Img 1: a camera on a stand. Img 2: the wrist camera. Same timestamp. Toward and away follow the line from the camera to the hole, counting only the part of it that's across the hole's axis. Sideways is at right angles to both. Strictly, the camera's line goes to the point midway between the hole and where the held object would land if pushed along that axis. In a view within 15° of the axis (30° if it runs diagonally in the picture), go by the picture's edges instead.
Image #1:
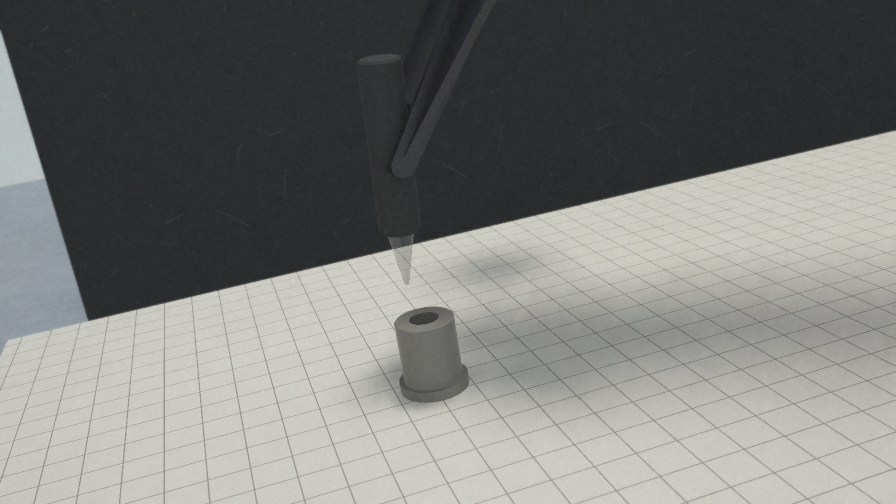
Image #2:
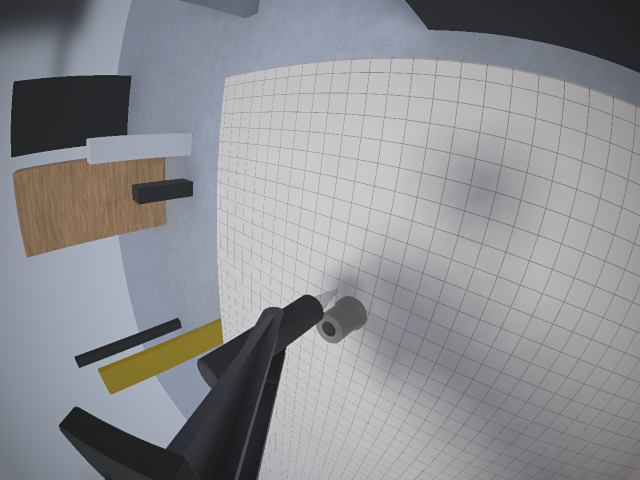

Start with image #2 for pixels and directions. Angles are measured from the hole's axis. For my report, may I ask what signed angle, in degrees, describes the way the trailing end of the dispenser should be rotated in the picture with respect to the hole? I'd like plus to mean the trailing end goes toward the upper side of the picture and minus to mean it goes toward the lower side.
+4°
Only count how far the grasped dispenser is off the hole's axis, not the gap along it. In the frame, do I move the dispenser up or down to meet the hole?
down
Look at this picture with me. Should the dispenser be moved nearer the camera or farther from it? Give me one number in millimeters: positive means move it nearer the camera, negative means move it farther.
-29.1 mm
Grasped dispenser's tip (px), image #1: [406, 283]
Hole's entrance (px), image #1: [423, 318]
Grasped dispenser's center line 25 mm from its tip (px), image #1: [400, 228]
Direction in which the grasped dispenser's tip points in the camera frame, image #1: [0.09, 0.92, 0.37]
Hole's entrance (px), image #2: [328, 329]
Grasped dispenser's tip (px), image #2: [336, 290]
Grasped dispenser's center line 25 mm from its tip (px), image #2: [311, 308]
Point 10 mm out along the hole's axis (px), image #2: [319, 335]
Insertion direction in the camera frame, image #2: [0.62, -0.21, 0.75]
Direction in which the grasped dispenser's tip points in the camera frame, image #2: [0.60, -0.28, 0.75]
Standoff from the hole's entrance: 0.0028 m
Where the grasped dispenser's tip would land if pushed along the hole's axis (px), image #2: [339, 288]
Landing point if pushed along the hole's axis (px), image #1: [407, 289]
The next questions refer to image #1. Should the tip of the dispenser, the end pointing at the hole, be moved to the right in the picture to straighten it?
Yes
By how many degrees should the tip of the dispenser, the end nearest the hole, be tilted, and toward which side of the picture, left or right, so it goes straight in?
3° to the right
